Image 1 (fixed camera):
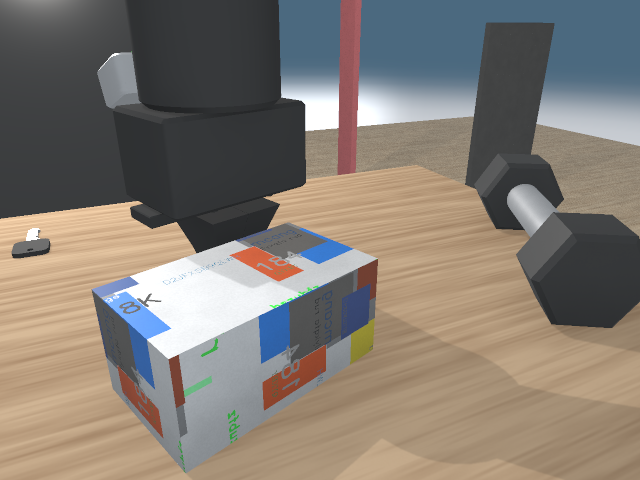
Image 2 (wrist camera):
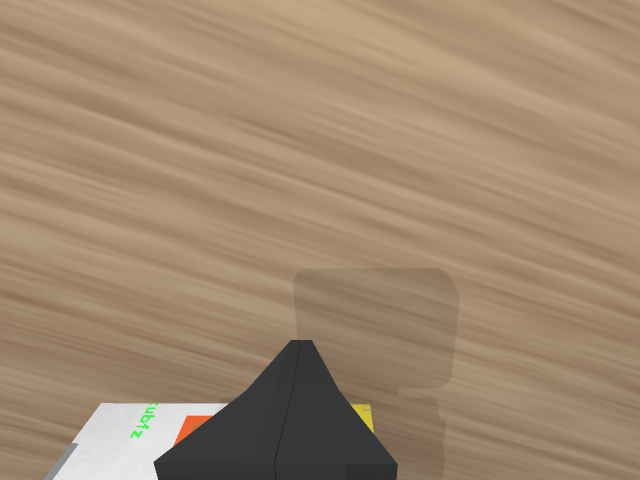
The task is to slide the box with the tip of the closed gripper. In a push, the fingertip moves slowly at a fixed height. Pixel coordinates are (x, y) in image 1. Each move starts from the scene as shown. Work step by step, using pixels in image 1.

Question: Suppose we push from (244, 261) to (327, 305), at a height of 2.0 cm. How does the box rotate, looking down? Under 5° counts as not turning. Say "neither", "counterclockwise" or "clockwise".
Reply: Center of mass: (247, 322)
Looking along the push, its line passes 4.3 cm left of the center of mass.
Pushing on the left turns it clockwise.
Answer: clockwise

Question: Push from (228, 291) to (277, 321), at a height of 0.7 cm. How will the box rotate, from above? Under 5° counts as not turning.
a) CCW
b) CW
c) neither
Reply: Center of mass: (247, 322)
Looking along the push, its line passes 2.8 cm left of the center of mass.
Pushing on the left turns it clockwise.
Answer: b
